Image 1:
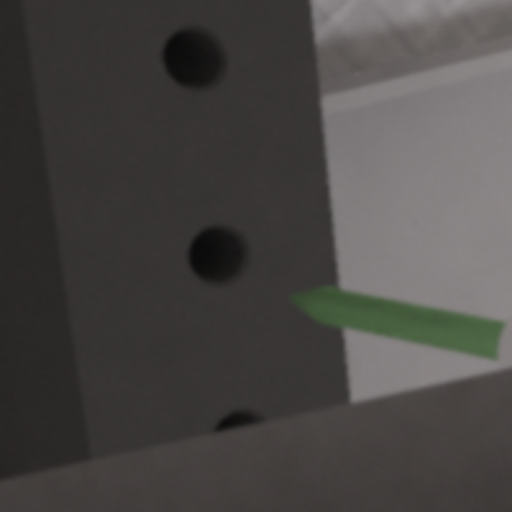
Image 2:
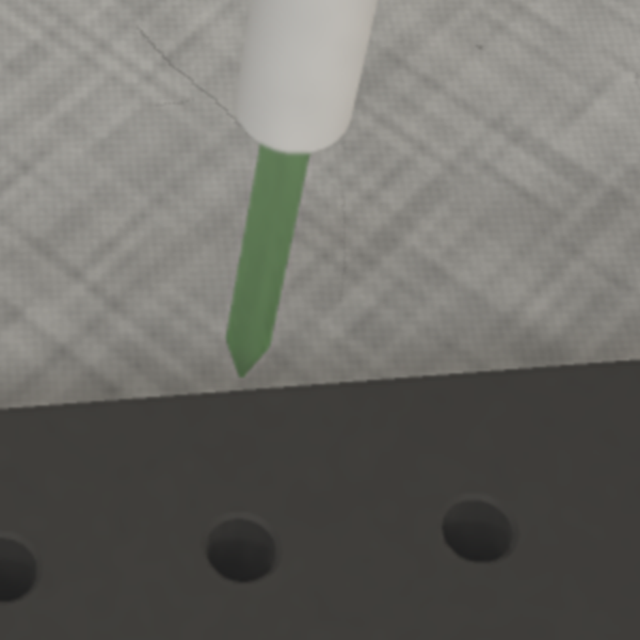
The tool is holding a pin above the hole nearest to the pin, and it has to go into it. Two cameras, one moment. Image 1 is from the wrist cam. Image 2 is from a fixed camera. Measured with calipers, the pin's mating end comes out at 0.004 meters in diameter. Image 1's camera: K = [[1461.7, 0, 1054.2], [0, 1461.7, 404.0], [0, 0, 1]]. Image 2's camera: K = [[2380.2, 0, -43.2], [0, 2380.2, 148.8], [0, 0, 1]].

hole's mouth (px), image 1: [218, 255]
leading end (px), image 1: [292, 298]
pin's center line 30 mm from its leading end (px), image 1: [477, 336]
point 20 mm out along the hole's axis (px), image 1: [322, 275]
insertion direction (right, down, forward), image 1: [-0.86, -0.16, 0.48]
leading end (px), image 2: [241, 375]
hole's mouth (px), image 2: [241, 547]
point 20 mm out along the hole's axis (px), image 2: [264, 440]
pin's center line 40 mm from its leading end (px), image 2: [295, 94]
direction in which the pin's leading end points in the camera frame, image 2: [-0.01, 0.61, 0.80]
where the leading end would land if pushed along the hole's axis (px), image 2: [217, 498]
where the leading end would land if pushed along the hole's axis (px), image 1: [174, 273]

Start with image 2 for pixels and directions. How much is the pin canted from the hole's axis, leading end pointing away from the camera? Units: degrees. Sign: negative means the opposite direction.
0

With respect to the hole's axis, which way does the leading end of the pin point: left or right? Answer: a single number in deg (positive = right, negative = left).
0

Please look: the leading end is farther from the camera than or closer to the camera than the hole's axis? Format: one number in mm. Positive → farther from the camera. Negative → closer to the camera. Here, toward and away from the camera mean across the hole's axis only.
+5

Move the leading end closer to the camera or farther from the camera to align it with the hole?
closer

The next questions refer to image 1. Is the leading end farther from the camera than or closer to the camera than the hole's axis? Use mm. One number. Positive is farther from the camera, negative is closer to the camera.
-5

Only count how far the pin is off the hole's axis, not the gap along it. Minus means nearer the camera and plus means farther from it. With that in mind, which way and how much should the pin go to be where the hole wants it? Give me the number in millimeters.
+5 mm
